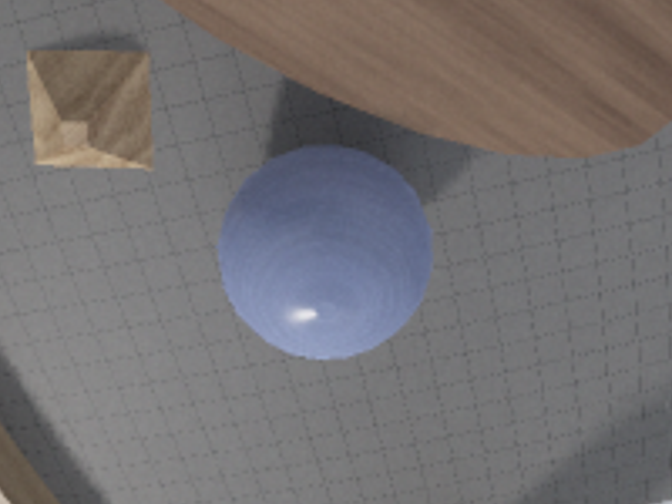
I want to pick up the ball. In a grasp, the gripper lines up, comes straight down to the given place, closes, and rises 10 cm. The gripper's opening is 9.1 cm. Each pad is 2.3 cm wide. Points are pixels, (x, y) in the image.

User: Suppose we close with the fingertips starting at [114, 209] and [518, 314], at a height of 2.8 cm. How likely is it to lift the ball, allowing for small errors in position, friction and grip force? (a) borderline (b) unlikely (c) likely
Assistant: c
